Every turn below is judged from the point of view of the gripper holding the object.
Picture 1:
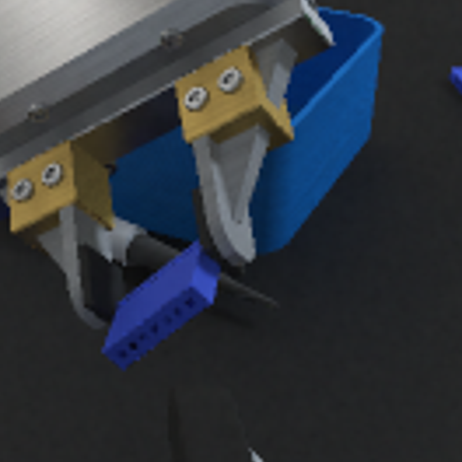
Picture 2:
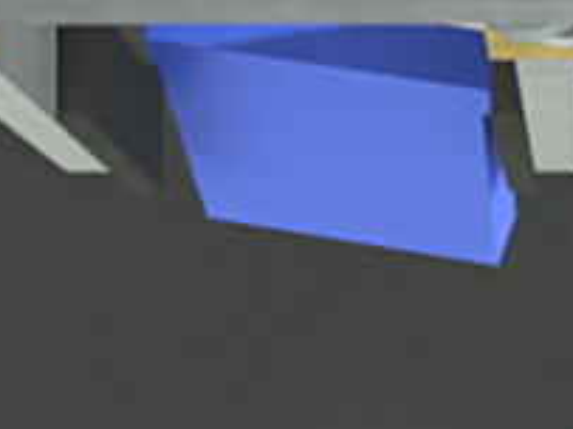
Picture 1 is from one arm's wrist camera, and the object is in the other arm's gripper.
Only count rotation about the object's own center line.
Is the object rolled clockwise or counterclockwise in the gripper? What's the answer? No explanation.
Clockwise
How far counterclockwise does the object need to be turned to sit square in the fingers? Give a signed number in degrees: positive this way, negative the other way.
13
